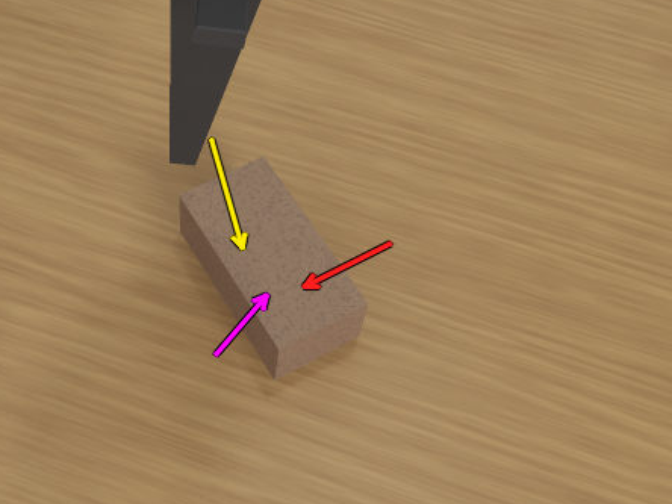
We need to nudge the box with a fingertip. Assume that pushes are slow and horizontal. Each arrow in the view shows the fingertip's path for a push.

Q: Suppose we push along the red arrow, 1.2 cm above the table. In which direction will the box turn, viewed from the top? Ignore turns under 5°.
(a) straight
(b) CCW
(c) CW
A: c
